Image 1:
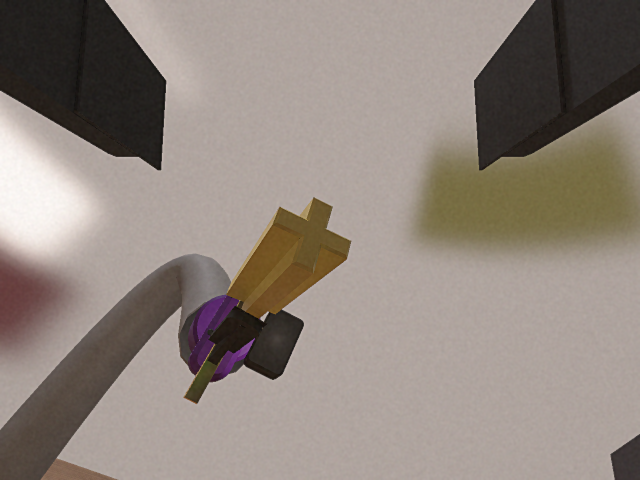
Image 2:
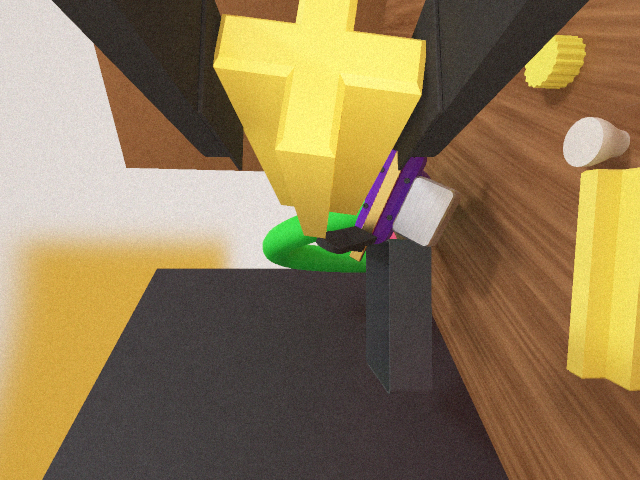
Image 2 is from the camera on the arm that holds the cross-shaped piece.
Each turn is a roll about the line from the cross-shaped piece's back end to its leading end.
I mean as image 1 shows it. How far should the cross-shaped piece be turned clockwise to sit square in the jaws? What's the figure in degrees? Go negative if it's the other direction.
8
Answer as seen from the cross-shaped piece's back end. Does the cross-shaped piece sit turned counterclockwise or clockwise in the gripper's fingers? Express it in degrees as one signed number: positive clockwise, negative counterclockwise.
8
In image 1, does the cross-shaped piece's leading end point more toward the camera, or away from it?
toward
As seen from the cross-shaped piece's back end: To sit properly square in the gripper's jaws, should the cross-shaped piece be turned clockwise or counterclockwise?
counterclockwise
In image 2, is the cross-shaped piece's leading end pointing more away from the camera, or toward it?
away
